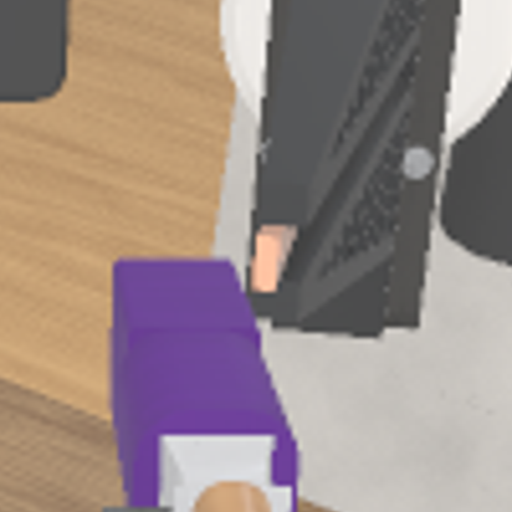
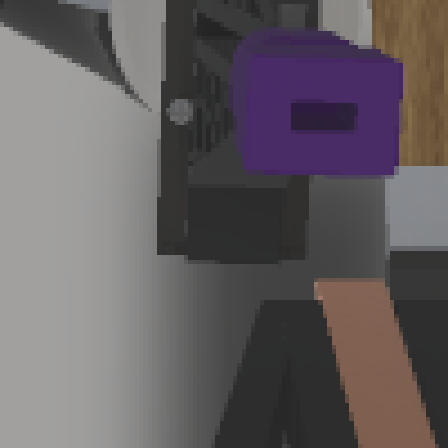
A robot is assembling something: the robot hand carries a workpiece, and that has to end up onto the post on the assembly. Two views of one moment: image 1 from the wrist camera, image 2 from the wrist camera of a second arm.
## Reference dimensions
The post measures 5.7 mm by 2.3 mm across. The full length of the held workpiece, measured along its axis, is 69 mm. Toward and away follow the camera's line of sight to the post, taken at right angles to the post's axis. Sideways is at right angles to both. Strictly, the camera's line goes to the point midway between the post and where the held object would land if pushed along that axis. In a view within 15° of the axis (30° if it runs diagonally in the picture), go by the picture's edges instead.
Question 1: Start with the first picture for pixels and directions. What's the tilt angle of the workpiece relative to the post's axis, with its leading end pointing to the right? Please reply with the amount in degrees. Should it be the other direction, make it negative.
-13

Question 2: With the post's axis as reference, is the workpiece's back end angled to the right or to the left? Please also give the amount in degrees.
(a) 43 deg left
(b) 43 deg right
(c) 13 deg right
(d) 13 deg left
c

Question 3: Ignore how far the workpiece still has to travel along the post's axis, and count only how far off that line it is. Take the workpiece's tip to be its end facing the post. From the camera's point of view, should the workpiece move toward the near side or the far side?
Toward the near side.

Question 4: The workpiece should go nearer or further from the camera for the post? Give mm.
Nearer, 2 mm.
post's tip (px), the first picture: x=265, y=263
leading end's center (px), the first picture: x=170, y=333
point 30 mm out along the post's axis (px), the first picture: x=230, y=350
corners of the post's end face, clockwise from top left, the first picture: x=256, y=235, x=279, y=237, x=274, y=291, x=251, y=289
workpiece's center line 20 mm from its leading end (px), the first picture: x=191, y=409
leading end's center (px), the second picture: x=323, y=117
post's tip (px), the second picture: x=349, y=293
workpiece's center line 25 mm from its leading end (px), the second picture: x=302, y=93
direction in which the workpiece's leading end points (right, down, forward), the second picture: [-0.01, 0.23, -0.97]
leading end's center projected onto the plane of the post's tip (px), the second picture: x=355, y=224
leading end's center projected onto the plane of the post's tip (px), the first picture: x=207, y=260
